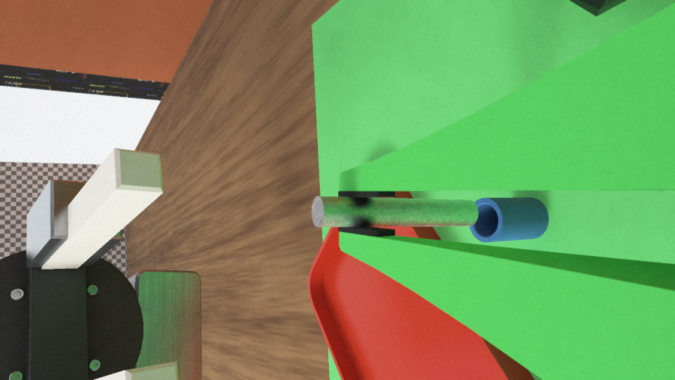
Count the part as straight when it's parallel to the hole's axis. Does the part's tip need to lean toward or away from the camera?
It needs to lean away from the camera.

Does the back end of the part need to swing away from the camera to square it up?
No

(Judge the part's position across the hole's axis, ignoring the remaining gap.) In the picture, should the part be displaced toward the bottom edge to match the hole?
Yes

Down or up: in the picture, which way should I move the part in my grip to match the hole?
down

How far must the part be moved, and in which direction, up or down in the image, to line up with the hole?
2.4 mm down

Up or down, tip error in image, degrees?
Down 2°

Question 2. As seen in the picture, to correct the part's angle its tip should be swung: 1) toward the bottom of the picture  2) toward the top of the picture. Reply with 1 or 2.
2

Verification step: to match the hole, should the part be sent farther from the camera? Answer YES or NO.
YES
